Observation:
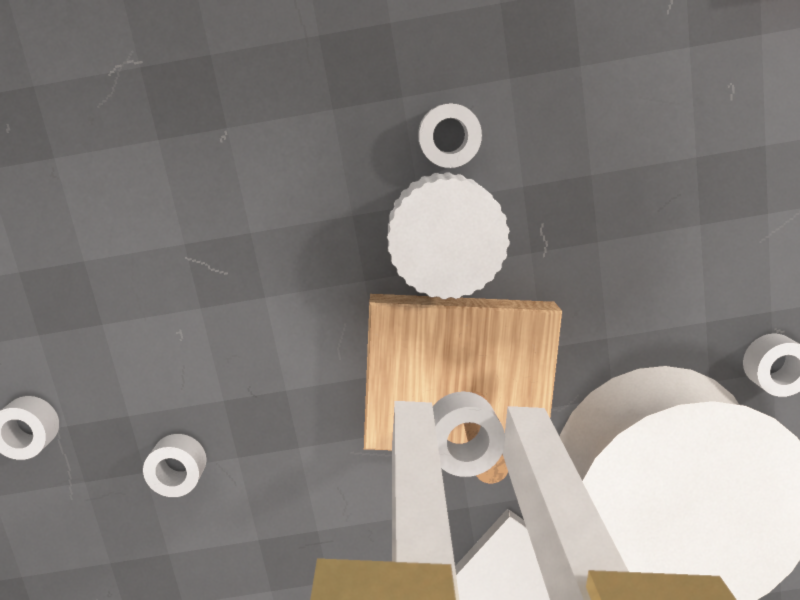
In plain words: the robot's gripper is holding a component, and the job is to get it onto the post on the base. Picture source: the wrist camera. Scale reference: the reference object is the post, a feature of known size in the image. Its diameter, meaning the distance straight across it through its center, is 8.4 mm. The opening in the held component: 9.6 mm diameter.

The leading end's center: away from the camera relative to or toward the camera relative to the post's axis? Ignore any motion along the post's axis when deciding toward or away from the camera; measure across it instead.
Toward
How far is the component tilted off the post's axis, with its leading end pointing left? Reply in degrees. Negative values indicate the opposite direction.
+5
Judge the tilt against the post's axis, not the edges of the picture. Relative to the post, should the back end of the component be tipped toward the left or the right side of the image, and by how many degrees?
Toward the left side, 5 degrees
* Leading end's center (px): (460, 424)
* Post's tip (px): (491, 467)
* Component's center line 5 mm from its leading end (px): (464, 433)
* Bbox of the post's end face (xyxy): [474, 452, 508, 483]
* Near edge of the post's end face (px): (487, 452)
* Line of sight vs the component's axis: 26 deg
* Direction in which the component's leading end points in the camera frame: [-0.10, -0.24, 0.96]
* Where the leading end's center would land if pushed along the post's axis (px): (459, 420)
